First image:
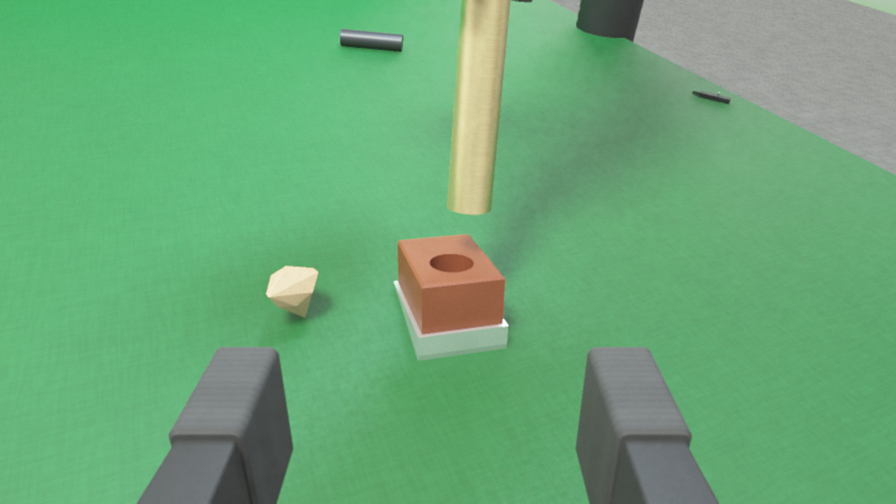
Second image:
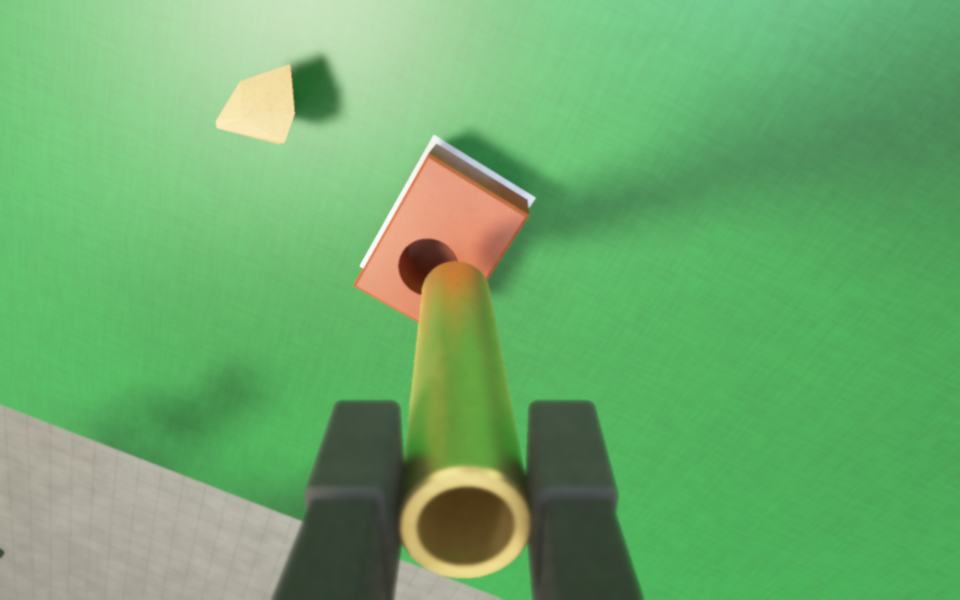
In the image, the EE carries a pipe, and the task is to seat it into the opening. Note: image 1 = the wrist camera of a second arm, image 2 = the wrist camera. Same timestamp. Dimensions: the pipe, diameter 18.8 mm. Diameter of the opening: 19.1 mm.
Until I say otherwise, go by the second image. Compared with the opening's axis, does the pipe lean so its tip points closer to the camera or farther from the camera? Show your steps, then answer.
Tip at (455, 293)
50 mm back along its center line: (459, 375)
If it were straight, that would be at (436, 380)
The difference has a component of 10.5 px closer to the camera
At about 4.32 px/mm, that's 10.5 / 4.32 = 2.4 mm
Its tail end leans asin(2.4 / 50) = 3° that way, so its tip points farther from the camera
Answer: Farther
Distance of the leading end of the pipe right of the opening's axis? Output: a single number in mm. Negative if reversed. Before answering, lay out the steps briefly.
Tip at (455, 293), opening at (428, 267)
Gap along the axis ≈ 22.1 mm
Pushed straight in, it lands at (461, 268)
Its miss has a component of 31.8 px right
Scale that way ≈ 3.23 px/mm
Offset = 31.8 / 3.23 = 9.8 mm
Answer: 9.8
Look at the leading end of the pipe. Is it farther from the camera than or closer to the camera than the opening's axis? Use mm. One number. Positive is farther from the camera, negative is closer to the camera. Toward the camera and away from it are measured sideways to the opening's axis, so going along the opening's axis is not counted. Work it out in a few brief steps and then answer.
The second image: tip at (455, 293), opening at (428, 267)
The first image: tip at (469, 208), opening at (451, 262)
Let g be the gap along the axis, d the offset away from the second image's camera, and s the offset to the right in the second image
s ≈ 9.8 mm
In the second image it looks 4.0 mm out along the axis: 0.34 g + 0.94 d - 0.07 s = 4.0
In the first image it looks 23.3 mm out along the axis: 0.91 g - 0.36 d + 0.22 s = 23.3
Solving: g = 22.1 mm, d = -3.0 mm
Answer: -3.0
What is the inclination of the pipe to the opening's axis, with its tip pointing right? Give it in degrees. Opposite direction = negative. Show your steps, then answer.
Tip at (455, 293)
50 mm back along its center line: (459, 375)
If it were straight, that would be at (436, 380)
The difference has a component of 20.7 px right
At about 4.87 px/mm, that's 20.7 / 4.87 = 4.3 mm
Its tail end leans asin(4.3 / 50) = 5° that way, so its tip points left
Answer: -5
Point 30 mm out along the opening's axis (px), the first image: (453, 196)
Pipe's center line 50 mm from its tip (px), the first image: (478, 86)
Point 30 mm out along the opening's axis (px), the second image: (415, 303)
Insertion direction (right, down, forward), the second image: [0.05, -0.37, 0.93]
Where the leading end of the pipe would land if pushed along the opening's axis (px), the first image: (467, 255)
